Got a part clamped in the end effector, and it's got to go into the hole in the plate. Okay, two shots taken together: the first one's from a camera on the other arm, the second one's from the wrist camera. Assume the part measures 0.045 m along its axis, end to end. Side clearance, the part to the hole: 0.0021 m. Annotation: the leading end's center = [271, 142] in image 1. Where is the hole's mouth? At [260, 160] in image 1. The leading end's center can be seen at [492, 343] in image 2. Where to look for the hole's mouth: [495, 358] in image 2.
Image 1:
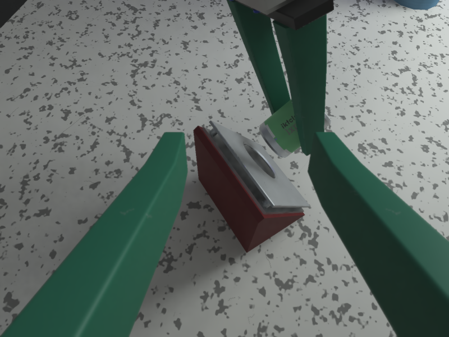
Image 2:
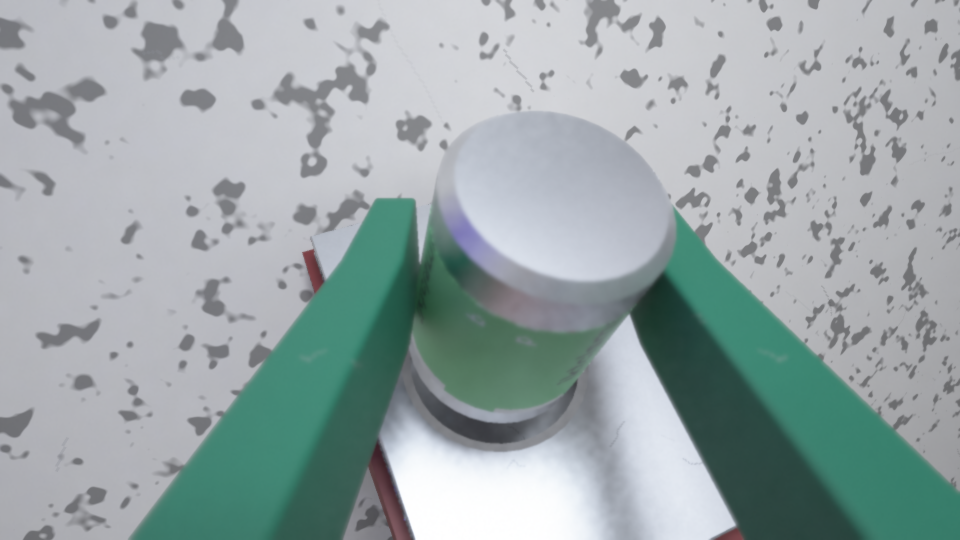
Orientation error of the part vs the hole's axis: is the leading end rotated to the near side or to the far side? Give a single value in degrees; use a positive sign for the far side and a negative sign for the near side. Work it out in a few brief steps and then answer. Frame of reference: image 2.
Leading end at [492, 343]
30 mm back along its center line: [533, 254]
If it were straight, that would be at [513, 253]
The difference has a component of 3.9 px to the far side
At about 5.33 px/mm, that's 3.9 / 5.33 = 0.7 mm
Its back end leans asin(0.7 / 30) = 1° that way, so its leading end points to the near side
=> -1
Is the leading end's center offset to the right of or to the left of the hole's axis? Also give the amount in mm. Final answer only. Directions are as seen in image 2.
1.2 mm left
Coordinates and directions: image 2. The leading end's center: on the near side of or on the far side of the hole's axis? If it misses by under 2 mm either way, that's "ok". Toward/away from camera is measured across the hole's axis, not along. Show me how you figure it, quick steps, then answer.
Image 2: leading end at [492, 343], hole at [495, 358]
Image 1: leading end at [271, 142], hole at [260, 160]
Let g be the gap along the axis, d the offset away from image 2's camera, and s the offset to the right in image 2
s ≈ -1.2 mm
In image 2 it looks 2.6 mm out along the axis: 0.44 g + 0.9 d + 0.01 s = 2.6
In image 1 it looks 15.3 mm out along the axis: 0.98 g + 0.11 d - 0.16 s = 15.3
Solving: g = 16.0 mm, d = -4.9 mm
=> near side
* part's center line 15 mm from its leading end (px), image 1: [286, 130]
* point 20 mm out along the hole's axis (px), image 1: [279, 143]
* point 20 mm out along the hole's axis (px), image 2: [506, 312]
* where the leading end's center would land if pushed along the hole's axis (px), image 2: [485, 376]
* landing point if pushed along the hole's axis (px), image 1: [256, 155]
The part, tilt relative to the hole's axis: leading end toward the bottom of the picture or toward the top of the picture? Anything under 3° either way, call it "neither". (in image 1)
up
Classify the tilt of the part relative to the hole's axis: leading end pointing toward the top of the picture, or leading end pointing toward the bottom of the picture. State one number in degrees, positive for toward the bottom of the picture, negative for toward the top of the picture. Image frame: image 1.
-4
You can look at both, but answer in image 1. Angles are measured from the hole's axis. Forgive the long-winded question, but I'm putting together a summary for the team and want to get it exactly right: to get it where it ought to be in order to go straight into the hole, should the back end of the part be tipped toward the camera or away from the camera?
Away
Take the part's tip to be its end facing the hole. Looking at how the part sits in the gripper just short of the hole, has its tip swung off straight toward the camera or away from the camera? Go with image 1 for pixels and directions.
Its tip has swung 4° away from the camera.
